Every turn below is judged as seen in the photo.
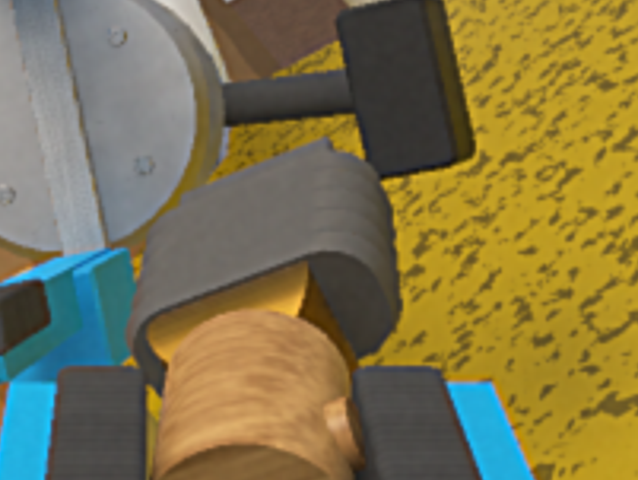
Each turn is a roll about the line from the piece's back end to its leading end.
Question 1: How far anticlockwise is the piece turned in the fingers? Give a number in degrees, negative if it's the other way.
27

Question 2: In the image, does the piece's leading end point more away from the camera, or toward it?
Away

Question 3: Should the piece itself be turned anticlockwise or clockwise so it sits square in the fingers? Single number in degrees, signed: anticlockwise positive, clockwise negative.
-27
